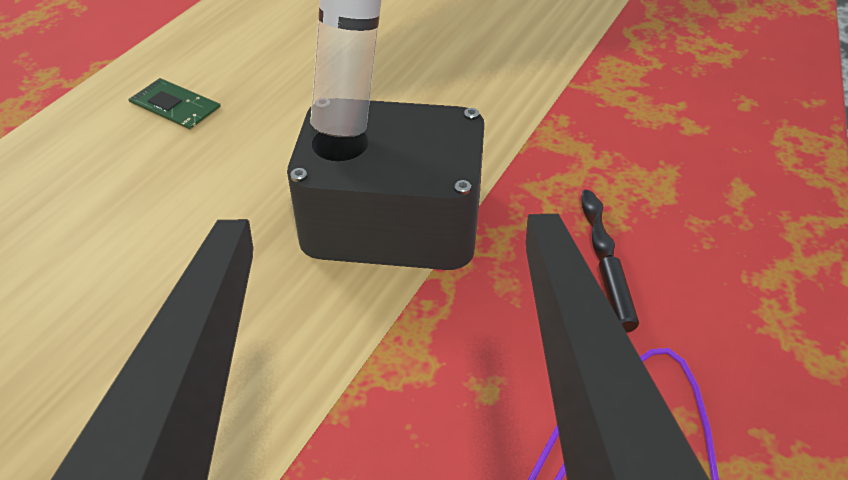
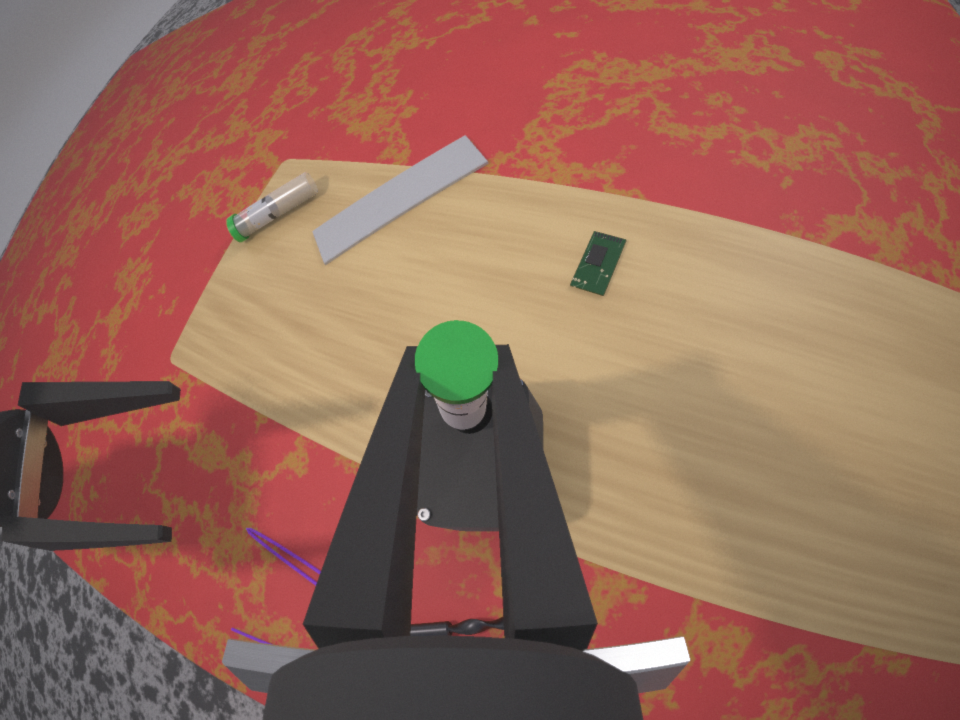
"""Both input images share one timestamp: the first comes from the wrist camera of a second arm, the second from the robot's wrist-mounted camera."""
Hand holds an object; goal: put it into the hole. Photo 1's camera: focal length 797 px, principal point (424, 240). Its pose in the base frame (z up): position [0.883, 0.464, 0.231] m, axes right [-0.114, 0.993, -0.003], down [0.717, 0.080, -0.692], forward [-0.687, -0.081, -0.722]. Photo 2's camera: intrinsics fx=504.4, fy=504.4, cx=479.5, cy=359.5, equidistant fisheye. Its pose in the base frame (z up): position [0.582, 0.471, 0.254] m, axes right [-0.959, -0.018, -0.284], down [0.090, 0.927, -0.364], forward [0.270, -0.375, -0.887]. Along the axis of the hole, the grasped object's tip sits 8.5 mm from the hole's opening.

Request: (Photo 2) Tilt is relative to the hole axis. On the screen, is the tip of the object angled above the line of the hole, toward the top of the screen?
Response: Yes
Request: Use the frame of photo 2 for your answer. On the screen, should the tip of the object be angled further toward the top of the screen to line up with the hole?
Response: No
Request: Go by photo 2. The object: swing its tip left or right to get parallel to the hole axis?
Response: Right
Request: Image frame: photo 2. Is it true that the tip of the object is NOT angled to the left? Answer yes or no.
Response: no
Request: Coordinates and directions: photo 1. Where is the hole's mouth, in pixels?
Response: (340, 142)
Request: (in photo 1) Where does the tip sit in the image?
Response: (338, 126)
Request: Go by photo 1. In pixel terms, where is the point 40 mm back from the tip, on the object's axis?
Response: (348, 19)
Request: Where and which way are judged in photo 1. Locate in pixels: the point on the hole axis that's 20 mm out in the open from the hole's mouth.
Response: (335, 99)
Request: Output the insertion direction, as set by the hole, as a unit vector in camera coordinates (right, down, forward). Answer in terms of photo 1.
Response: [0.00, 0.69, 0.72]
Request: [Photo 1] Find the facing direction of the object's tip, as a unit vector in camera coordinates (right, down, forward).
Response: [-0.14, 0.86, 0.49]
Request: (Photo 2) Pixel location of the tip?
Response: (462, 406)
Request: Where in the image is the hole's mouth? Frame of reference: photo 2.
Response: (470, 411)
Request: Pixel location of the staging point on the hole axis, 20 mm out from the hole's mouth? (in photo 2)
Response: (456, 398)
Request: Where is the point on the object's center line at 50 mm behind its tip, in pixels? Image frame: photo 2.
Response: (459, 381)
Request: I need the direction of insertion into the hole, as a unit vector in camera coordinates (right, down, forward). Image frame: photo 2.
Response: [0.28, 0.36, 0.89]
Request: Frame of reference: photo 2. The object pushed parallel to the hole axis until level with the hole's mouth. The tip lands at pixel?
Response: (468, 411)
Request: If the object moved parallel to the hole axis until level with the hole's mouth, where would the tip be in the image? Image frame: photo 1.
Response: (340, 144)
